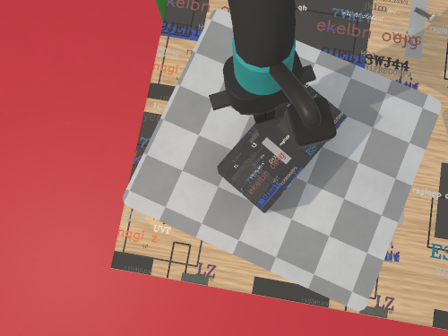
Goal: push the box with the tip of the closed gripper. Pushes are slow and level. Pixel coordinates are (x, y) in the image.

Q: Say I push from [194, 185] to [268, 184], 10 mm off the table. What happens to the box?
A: It slides, and turns counterclockwise by about 25° (seen from above).
